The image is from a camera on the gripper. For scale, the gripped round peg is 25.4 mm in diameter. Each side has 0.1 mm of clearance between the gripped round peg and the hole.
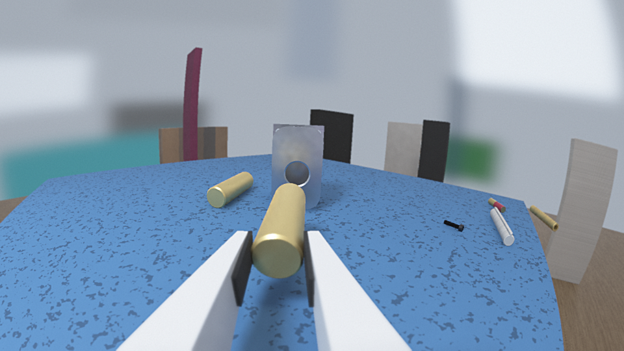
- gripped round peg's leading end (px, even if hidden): (289, 197)
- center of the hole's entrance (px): (297, 174)
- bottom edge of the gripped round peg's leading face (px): (290, 210)
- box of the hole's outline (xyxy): [285, 162, 309, 185]
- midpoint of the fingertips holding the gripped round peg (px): (278, 243)
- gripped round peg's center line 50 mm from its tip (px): (284, 223)
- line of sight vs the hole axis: 12.1 degrees
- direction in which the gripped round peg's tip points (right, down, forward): [-0.02, -0.23, 0.97]
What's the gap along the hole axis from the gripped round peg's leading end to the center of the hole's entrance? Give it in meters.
Can't tell exactly when looking along the axis: about 0.0430 to 0.0690 m. A side view would settle it.
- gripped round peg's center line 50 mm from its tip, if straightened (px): (287, 222)
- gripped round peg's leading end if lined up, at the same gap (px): (296, 190)
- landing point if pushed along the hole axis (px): (292, 179)
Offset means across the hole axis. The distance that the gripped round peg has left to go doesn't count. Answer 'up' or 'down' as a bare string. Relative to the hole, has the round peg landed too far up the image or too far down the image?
down
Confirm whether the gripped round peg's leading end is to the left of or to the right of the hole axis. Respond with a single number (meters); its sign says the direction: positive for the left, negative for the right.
0.0055
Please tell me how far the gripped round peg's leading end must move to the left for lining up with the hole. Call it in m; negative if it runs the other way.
-0.0055
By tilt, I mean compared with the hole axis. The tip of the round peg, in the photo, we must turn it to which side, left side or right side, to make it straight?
left
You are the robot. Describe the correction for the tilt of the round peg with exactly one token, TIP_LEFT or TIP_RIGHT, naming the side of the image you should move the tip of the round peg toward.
TIP_LEFT
